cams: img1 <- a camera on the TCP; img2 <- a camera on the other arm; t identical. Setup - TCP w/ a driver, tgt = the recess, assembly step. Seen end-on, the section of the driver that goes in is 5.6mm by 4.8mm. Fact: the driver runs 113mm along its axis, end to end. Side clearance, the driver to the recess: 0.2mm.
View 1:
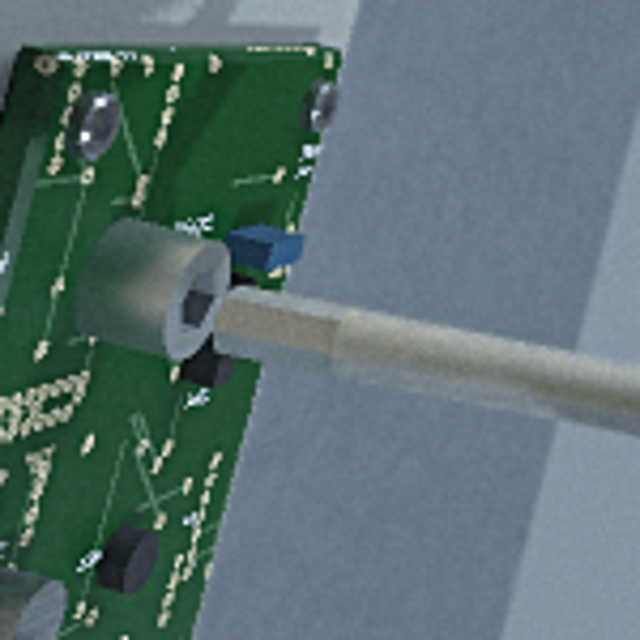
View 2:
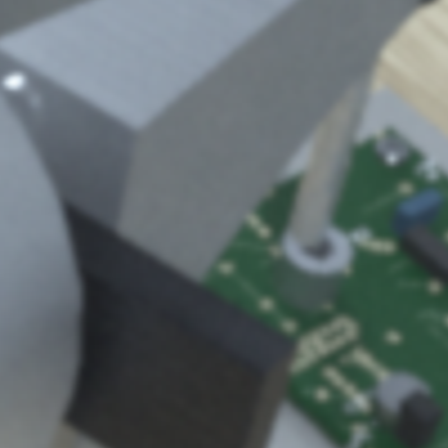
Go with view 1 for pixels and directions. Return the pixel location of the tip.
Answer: (223, 317)
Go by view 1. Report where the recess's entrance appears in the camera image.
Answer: (198, 300)
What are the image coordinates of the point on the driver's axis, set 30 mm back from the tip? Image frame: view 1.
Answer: (585, 390)
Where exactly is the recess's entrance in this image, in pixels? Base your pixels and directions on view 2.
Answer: (317, 247)
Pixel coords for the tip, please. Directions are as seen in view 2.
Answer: (306, 236)
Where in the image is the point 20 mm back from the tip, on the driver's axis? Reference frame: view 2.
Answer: (339, 124)
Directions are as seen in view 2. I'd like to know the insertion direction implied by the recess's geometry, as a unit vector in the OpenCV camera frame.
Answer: [-0.08, 0.56, 0.82]
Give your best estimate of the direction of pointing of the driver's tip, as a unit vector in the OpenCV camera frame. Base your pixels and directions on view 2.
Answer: [-0.08, 0.61, 0.79]
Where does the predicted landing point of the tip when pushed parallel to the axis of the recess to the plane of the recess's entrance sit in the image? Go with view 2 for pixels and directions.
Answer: (300, 256)
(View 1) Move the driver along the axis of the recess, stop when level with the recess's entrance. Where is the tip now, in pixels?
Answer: (178, 305)
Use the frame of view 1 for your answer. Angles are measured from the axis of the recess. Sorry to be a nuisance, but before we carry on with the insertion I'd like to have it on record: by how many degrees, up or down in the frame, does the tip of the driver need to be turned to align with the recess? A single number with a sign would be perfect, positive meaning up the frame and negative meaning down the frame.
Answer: +3.4°
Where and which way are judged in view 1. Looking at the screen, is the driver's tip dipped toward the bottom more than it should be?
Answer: Yes
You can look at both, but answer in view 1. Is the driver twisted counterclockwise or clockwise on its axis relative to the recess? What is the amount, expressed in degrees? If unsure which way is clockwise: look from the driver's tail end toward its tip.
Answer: Can't tell exactly from this view: somewhere between 0.0° and 28.0° counterclockwise. A closer look or another angle would help.
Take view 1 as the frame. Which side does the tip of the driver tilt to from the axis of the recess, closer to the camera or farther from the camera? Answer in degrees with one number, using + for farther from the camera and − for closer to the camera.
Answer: -1.7
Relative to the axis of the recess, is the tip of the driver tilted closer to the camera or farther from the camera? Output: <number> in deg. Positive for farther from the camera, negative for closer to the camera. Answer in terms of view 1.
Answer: -1.7
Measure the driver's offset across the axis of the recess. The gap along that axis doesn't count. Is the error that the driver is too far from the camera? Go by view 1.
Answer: No
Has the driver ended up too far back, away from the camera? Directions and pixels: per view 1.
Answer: No
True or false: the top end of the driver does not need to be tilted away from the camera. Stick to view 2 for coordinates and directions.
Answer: True
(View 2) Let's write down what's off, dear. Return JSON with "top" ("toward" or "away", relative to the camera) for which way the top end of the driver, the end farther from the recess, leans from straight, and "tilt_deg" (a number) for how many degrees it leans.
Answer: {"top": "away", "tilt_deg": 3.7}
